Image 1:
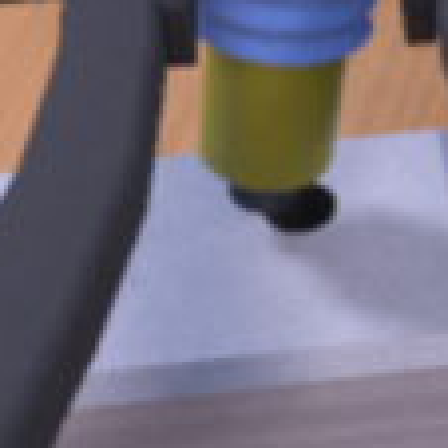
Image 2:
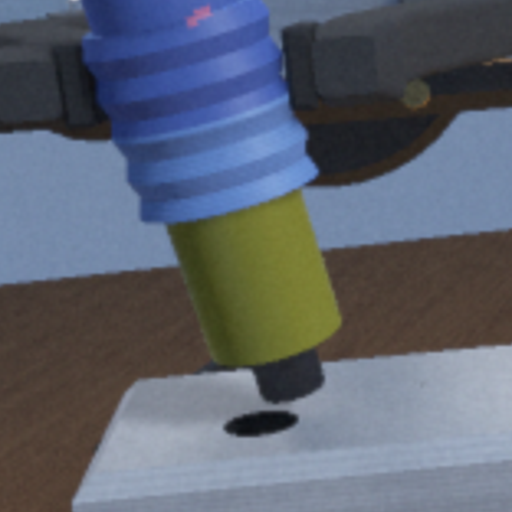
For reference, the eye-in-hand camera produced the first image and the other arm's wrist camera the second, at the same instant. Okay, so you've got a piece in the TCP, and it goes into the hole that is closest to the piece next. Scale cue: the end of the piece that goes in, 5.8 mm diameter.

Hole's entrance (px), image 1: (299, 206)
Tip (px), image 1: (261, 193)
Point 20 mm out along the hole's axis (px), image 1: (283, 26)
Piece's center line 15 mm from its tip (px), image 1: (276, 50)
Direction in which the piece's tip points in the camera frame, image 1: [-0.13, 0.87, 0.48]
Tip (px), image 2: (293, 389)
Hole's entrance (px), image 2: (261, 423)
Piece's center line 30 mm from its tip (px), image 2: (181, 51)
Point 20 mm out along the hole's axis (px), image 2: (227, 198)
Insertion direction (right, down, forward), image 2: [0.06, 0.93, 0.37]
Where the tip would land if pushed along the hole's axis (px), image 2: (297, 417)
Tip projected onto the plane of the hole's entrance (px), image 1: (263, 215)
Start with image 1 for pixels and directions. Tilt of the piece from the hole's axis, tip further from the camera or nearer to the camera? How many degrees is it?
Nearer, 3 degrees
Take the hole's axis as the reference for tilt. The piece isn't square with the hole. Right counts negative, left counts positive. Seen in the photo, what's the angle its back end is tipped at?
-9°
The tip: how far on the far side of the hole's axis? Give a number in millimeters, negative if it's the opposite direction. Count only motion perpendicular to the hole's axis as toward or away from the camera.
-0.6
